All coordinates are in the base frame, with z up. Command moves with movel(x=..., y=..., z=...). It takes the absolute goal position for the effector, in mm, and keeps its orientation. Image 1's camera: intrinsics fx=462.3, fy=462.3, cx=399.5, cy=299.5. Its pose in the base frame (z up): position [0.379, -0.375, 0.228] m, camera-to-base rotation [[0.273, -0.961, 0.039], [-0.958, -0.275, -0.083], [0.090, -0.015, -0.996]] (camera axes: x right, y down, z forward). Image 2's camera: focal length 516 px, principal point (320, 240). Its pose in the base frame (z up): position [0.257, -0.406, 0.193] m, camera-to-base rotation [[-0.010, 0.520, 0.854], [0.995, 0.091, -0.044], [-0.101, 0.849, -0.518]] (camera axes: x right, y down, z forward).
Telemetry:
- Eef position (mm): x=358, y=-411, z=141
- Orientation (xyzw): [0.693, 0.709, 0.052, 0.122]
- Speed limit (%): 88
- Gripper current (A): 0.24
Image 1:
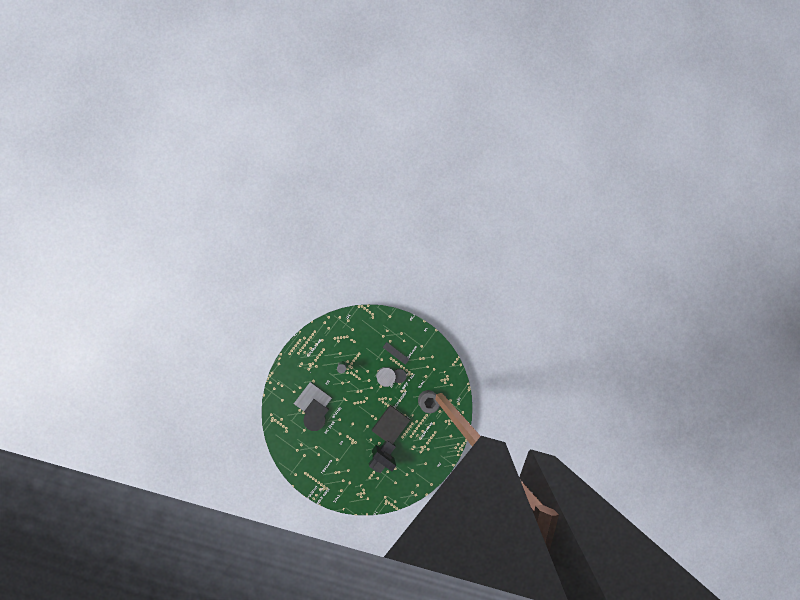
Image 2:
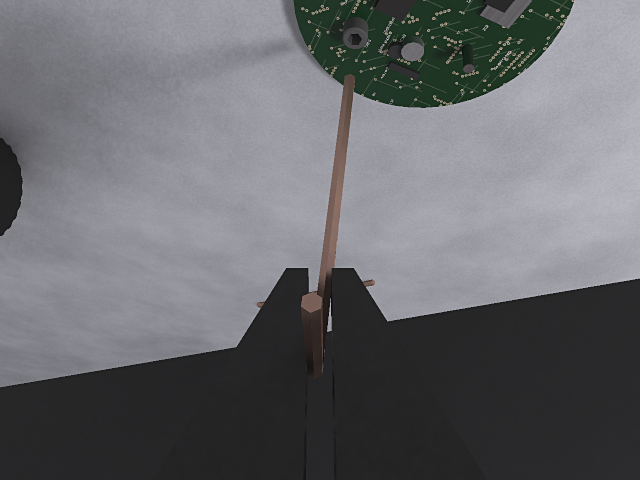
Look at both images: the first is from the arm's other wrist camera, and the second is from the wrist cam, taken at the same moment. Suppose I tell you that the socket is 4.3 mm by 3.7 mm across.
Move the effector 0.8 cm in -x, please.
movel(x=350, y=-411, z=141)
